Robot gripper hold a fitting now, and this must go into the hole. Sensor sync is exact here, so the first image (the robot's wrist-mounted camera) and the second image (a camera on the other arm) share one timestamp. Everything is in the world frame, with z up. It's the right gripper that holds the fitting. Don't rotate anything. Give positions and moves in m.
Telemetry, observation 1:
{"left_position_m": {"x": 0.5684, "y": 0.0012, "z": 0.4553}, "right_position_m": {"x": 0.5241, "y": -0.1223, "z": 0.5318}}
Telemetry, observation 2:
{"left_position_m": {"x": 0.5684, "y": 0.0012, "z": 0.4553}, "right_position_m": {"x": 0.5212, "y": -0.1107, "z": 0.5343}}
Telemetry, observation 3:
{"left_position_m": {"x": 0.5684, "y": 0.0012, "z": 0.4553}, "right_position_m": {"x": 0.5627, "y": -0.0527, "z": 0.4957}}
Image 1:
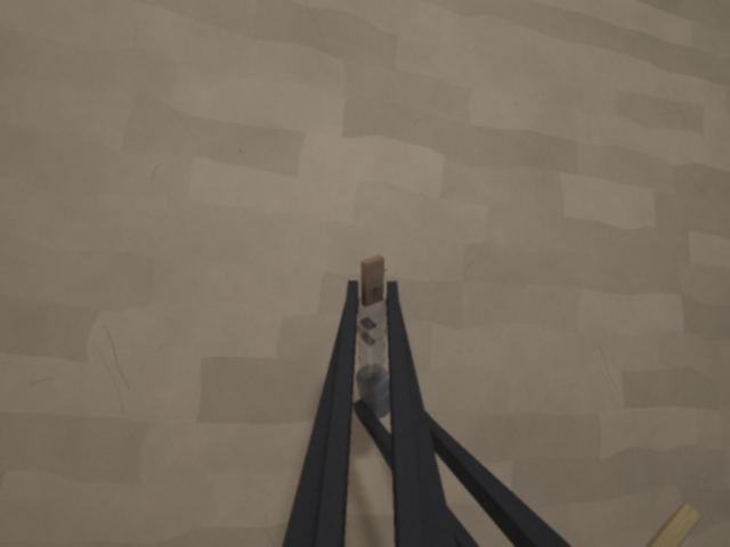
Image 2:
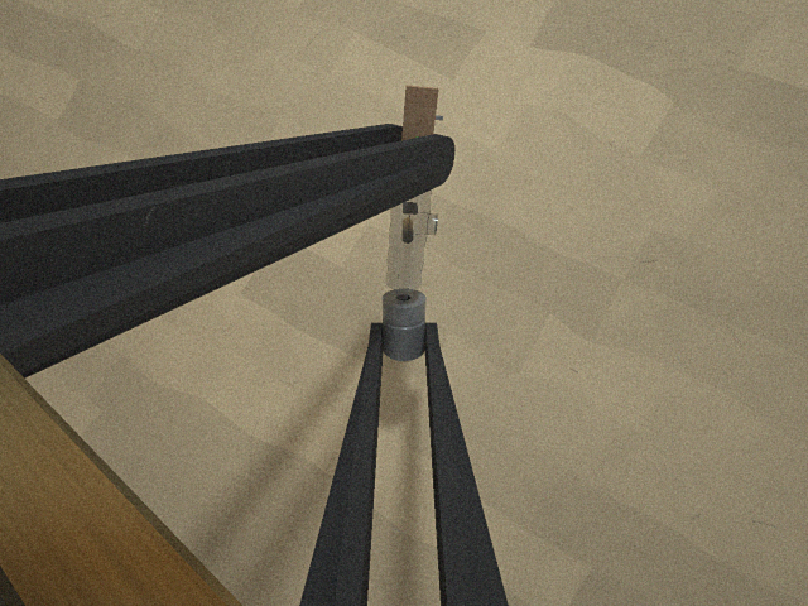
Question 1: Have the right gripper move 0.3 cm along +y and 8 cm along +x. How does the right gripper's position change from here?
{"x": 0.0800, "y": 0.0030, "z": 0.0000}
